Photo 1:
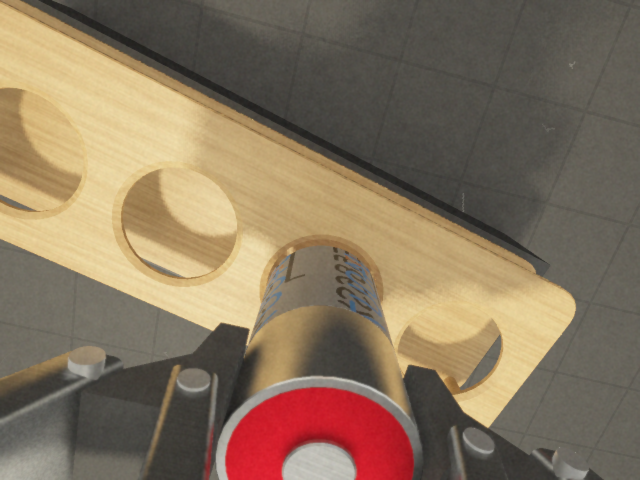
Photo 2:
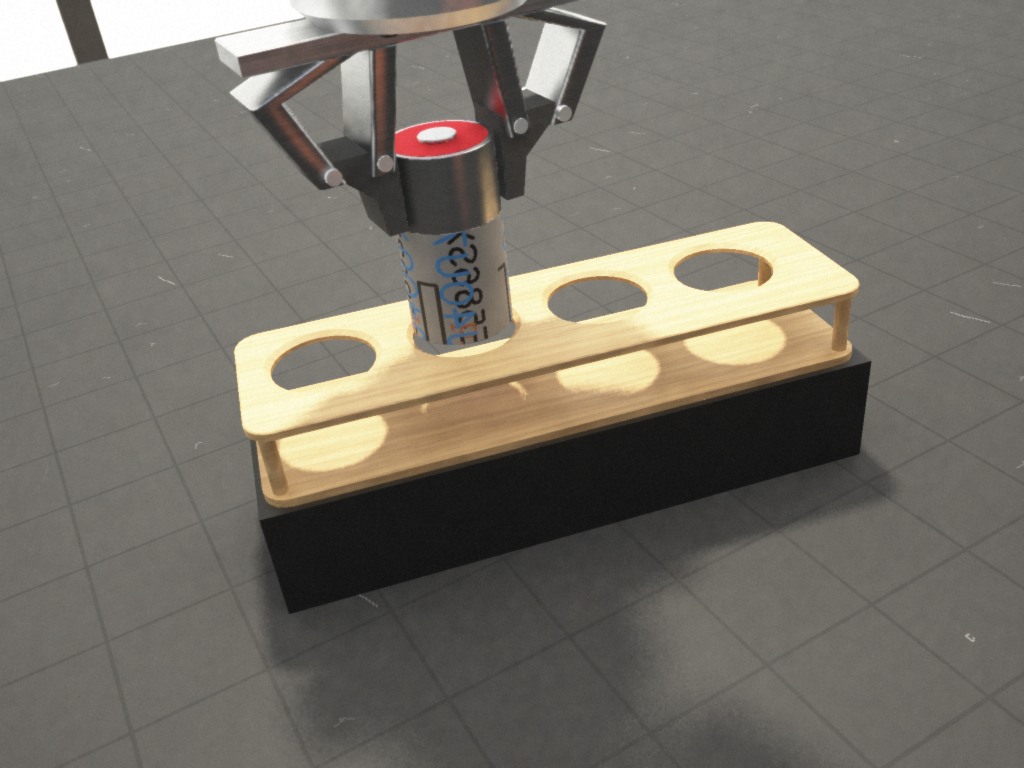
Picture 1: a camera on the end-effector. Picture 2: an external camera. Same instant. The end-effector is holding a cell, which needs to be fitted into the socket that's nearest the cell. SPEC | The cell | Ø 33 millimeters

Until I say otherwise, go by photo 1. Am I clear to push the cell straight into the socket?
Yes. It's lined up and straight, so slide it straight in.
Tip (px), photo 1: (321, 297)
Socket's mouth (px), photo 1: (321, 293)
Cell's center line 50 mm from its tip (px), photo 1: (319, 417)
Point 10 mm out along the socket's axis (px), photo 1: (321, 309)
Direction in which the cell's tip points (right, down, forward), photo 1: [0.01, -0.30, 0.95]
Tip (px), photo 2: (462, 319)
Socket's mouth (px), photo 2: (463, 326)
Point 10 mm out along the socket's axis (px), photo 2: (459, 299)
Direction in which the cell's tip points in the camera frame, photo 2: [0.09, 0.83, 0.55]
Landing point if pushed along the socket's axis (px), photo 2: (463, 326)
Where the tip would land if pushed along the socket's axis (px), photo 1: (321, 293)
